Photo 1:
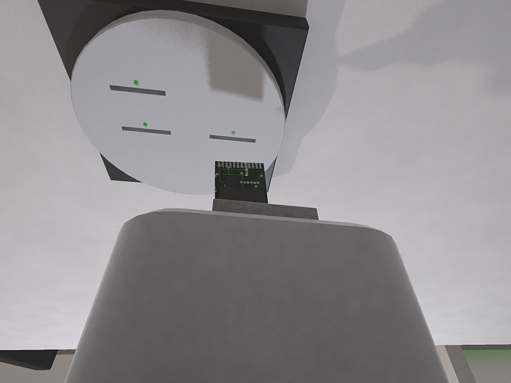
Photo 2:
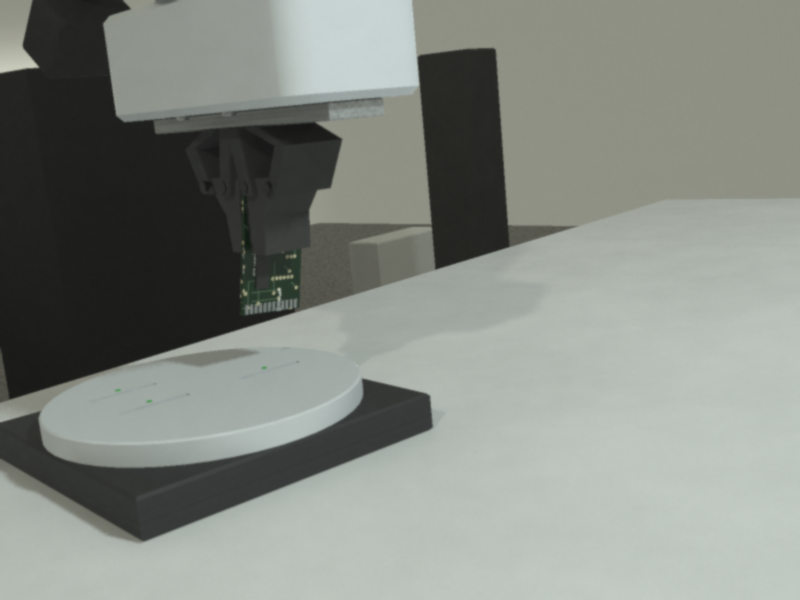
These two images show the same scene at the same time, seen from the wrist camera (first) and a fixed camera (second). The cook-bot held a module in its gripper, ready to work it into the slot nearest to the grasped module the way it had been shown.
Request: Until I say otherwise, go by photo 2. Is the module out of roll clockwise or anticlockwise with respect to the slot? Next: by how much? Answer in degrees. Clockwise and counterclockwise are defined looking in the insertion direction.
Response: clockwise, 2°
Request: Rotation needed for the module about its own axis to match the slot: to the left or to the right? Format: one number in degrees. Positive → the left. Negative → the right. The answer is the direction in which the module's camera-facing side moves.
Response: -2
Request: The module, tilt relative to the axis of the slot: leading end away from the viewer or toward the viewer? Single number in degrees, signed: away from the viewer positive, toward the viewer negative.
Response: 4
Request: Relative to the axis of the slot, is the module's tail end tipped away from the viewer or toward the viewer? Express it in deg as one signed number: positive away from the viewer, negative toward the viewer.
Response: -4
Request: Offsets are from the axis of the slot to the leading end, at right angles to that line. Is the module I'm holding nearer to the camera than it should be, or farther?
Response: It's farther than it should be.
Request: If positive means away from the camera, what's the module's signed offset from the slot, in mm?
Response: +4.2 mm
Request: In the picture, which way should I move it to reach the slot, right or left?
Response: left
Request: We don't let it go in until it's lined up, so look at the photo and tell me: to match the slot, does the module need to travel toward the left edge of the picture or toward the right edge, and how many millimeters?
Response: Toward the left edge, 2.7 mm
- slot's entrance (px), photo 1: (232, 138)
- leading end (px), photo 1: (239, 162)
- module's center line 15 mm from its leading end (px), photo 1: (240, 186)
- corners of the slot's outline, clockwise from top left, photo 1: (209, 134), (255, 139), (255, 142), (209, 138)
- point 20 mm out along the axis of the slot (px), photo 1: (231, 162)
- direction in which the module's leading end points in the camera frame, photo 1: [-0.07, -0.84, 0.53]
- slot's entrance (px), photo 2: (270, 369)
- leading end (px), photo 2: (270, 311)
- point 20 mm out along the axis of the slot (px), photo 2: (264, 319)
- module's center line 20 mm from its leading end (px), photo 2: (271, 260)
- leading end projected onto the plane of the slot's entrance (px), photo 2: (276, 366)
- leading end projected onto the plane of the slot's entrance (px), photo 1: (240, 136)
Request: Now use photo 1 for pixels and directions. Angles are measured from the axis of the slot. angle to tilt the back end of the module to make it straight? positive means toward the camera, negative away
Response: +7°
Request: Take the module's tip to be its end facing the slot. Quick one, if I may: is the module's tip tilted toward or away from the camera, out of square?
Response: Toward
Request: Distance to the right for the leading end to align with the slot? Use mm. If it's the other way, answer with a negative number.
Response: -4.6
